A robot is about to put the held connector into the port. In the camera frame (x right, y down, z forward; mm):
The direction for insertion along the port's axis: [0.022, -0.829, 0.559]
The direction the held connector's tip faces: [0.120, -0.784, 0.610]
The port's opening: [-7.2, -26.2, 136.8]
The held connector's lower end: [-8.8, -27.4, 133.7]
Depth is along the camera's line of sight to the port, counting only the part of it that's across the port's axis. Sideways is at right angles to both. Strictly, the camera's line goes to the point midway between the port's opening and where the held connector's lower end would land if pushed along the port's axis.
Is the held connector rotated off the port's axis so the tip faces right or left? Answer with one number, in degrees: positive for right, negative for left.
6.0
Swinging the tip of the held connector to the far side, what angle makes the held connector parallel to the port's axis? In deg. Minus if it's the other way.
-3.3
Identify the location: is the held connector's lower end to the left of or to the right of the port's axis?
left
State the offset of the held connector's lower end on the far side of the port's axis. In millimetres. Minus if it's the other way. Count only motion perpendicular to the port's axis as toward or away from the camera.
-3.1
